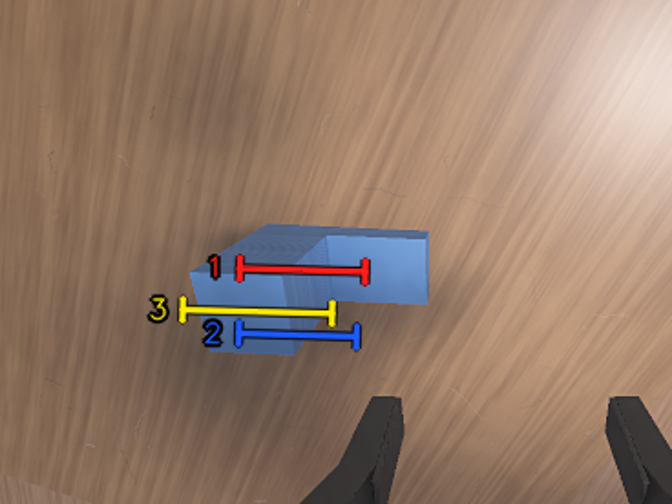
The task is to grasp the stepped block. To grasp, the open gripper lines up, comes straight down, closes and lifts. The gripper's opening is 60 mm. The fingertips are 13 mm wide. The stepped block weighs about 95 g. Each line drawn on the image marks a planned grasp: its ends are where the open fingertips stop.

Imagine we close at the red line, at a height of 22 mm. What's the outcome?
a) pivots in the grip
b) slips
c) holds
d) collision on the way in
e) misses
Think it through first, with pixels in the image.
Open fingertips: (239, 268) and (365, 271)
Way in: clear.
The fingers overlap it by 47 mm from their tips.
Width at the pads: 34 mm
Once gripped, the pads press on it head-on.
Weight: about 95 g
Center of mass: (305, 278), 10 mm horizontally from the middle of where it's gripped
The pads can hold that.
Answer: c
